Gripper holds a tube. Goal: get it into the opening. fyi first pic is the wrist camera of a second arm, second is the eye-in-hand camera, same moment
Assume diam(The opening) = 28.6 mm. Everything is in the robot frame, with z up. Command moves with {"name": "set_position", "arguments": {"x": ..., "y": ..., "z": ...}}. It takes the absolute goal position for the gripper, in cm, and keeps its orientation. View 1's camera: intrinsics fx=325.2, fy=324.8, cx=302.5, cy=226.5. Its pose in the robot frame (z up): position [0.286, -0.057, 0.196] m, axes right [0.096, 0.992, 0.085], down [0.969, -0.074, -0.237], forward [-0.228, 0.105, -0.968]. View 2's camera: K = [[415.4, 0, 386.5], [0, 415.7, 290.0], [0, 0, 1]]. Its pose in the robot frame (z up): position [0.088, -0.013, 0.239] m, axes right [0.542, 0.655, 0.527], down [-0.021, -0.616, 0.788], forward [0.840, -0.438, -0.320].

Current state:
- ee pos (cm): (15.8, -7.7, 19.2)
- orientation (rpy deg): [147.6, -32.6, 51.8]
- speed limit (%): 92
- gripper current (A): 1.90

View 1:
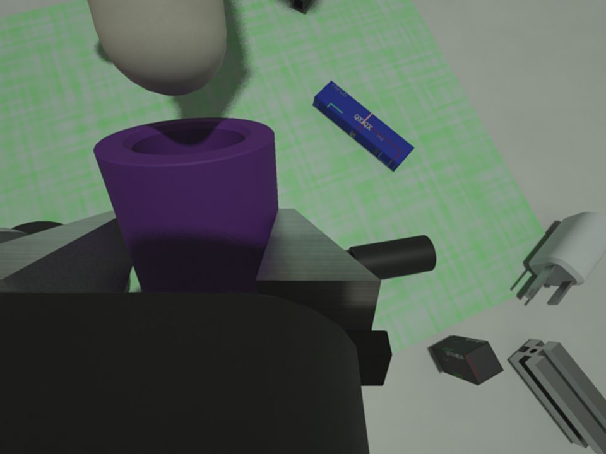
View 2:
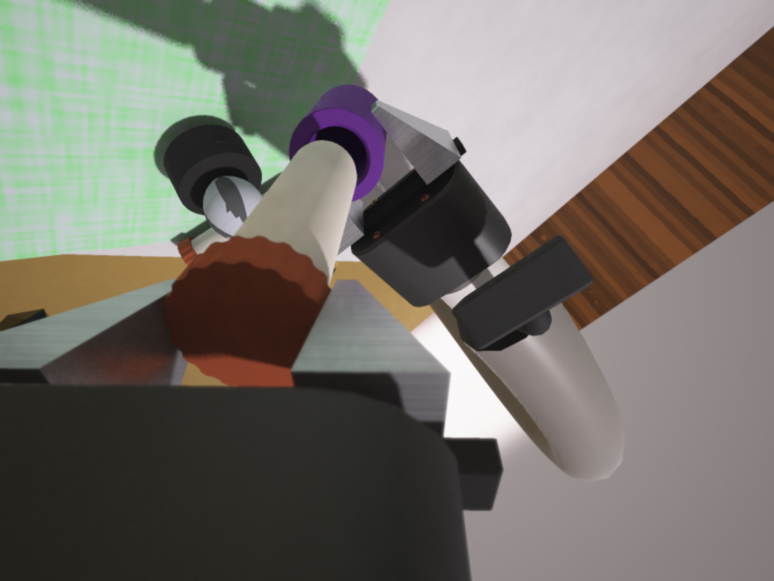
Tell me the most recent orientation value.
[147.6, -32.6, 51.8]
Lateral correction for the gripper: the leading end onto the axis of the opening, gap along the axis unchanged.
{"name": "set_position", "arguments": {"x": 15.9, "y": -7.5, "z": 19.3}}
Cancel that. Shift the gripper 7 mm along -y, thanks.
{"name": "set_position", "arguments": {"x": 15.8, "y": -8.4, "z": 19.2}}
